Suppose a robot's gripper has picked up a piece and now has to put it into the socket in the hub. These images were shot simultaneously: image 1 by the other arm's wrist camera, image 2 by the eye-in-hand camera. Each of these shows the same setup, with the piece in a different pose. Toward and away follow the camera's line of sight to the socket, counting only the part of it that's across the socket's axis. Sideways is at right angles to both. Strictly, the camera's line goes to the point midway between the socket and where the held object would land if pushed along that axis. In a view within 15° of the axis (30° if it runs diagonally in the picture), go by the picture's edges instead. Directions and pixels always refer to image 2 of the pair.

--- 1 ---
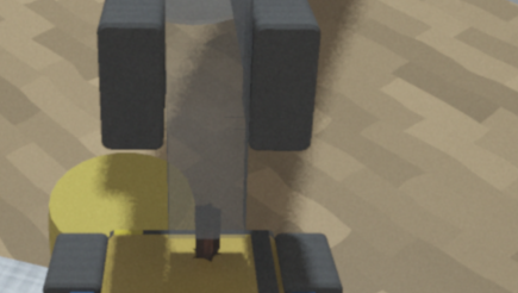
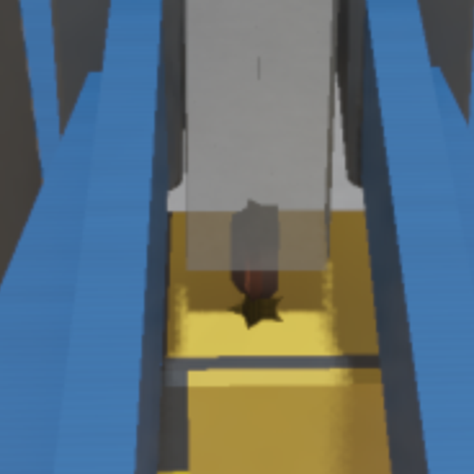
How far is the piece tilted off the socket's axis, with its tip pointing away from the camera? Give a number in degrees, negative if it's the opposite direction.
0
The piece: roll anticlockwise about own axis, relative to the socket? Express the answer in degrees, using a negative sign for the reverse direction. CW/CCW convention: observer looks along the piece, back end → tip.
0
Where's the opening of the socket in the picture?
x=257, y=309

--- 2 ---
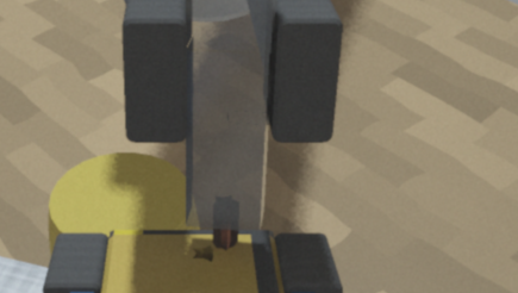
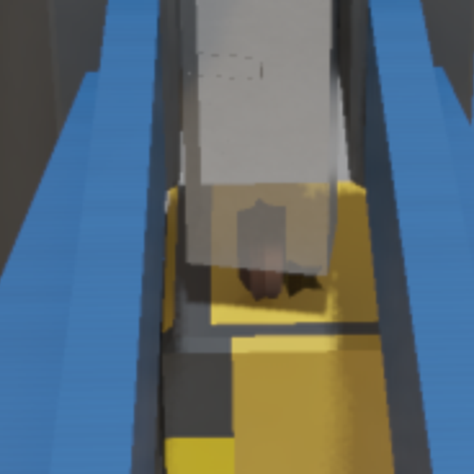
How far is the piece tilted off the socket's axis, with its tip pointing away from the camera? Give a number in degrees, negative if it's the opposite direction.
0
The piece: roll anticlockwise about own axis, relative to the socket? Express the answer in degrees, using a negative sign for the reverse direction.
-10
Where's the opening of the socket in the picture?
x=298, y=278

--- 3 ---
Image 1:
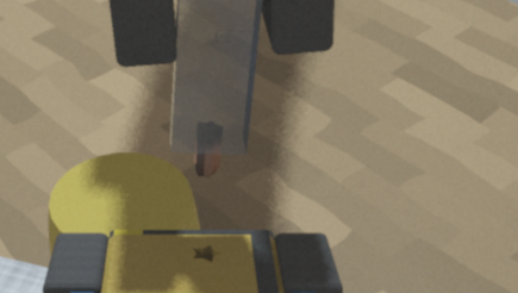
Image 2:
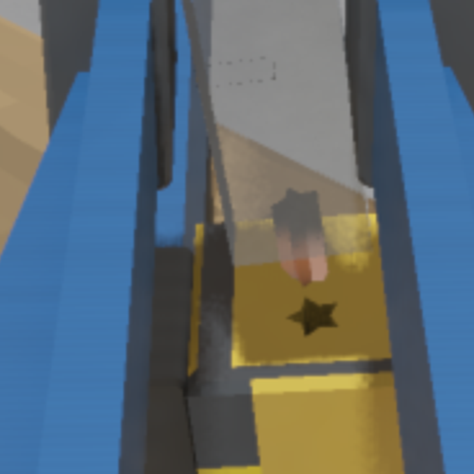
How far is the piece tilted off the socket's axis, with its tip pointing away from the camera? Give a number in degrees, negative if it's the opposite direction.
0
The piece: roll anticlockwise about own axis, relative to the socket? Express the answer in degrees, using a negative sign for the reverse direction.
1
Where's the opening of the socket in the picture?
x=314, y=316

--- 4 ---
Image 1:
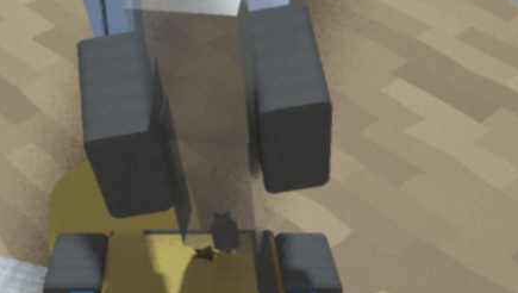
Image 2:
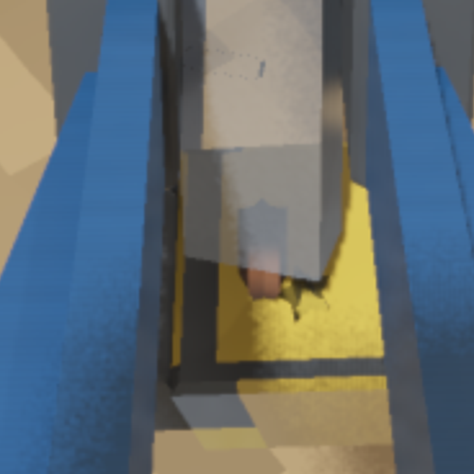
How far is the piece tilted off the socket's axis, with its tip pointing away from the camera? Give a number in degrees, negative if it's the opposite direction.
-25
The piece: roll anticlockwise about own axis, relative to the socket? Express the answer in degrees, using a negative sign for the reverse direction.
-13
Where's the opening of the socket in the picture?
x=305, y=293

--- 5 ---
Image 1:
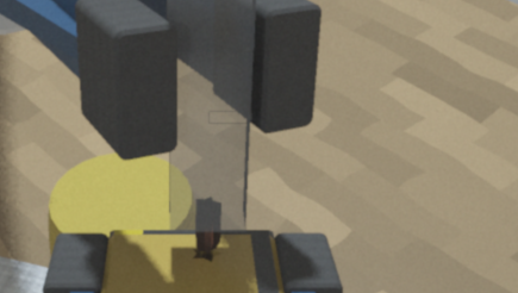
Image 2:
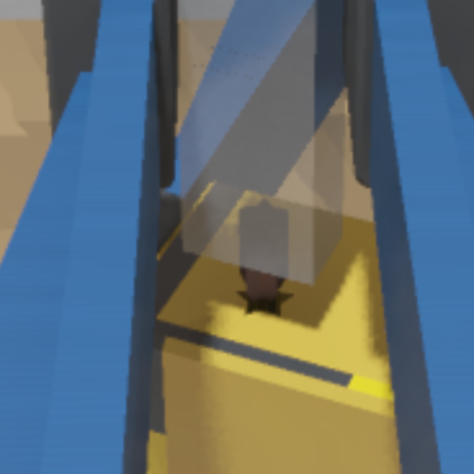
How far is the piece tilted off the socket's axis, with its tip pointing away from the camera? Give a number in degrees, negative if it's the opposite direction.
0
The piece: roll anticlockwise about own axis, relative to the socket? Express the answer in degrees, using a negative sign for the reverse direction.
0
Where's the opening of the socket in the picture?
x=264, y=299
